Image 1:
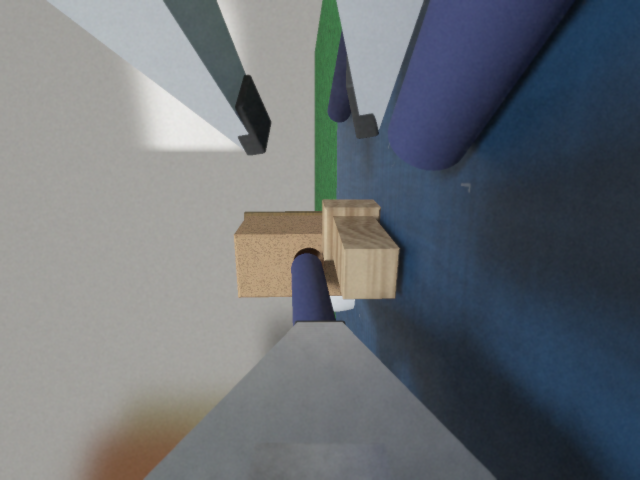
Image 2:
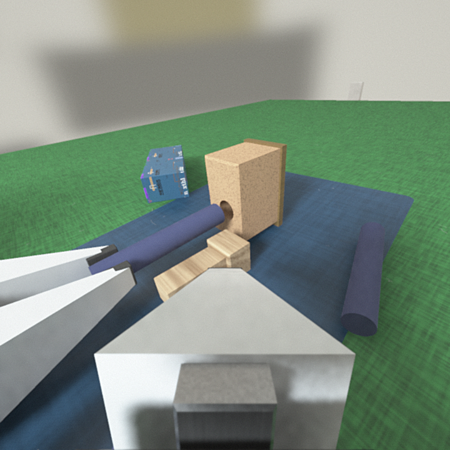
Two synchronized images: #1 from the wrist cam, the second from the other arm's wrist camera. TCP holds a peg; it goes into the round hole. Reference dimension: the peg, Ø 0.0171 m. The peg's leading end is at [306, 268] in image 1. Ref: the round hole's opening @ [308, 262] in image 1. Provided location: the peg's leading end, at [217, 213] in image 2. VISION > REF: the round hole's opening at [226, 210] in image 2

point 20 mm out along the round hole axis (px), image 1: [309, 275]
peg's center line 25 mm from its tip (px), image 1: [309, 288]
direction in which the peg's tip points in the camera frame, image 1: [-0.09, -0.32, 0.94]
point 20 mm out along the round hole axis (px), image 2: [207, 219]
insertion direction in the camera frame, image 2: [0.75, -0.41, 0.52]
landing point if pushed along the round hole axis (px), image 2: [226, 208]
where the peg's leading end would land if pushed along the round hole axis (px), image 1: [306, 262]

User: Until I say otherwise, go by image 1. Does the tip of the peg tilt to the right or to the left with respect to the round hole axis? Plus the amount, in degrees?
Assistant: 2.5° left

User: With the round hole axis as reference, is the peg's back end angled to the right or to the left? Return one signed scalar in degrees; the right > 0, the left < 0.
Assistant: 2.5
